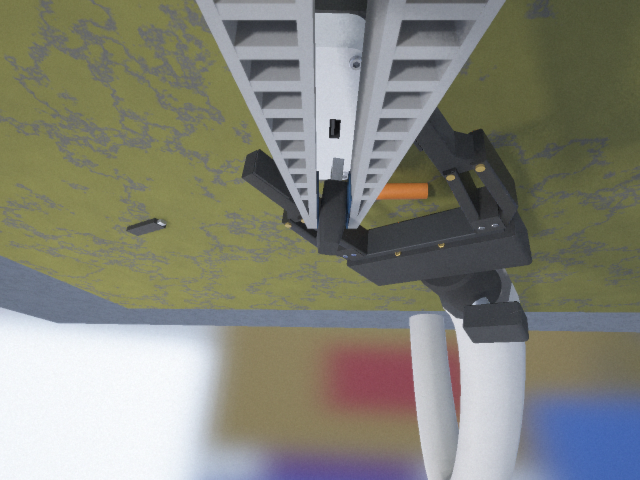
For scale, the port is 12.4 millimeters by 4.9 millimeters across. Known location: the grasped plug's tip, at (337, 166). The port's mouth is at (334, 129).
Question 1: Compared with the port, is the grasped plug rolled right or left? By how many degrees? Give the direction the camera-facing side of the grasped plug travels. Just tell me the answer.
right, 5°
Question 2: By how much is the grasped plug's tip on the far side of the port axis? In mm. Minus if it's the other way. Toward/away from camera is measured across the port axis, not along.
-1.7
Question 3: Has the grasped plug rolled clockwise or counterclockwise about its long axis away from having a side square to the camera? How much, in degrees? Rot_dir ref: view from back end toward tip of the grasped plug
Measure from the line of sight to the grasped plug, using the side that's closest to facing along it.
clockwise, 3°
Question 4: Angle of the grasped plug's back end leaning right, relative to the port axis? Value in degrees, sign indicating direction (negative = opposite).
-4
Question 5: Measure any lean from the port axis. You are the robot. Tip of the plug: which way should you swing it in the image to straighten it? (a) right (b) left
b
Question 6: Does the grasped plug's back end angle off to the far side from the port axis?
yes
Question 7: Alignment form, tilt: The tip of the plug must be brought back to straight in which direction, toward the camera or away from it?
The tip must be brought back 2° away from the camera.
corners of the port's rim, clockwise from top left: (329, 119), (341, 119), (339, 138), (328, 138)
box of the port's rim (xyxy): [328, 119, 341, 138]
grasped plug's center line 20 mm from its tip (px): (332, 208)
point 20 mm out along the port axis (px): (333, 166)
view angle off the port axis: 48°
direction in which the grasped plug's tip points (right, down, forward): [0.11, -0.92, 0.39]
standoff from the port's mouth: 21.2 mm
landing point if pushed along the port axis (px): (338, 126)
